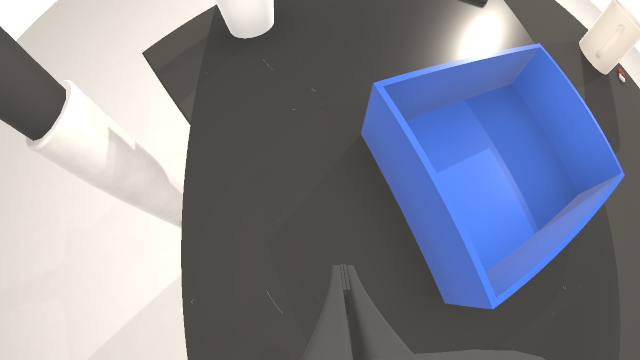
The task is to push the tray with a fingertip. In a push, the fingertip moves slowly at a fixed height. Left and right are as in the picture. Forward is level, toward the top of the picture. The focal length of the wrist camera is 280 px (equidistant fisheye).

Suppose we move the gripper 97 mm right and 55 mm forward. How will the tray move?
It slides along with almost no turn.

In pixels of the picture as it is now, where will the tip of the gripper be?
(492, 173)
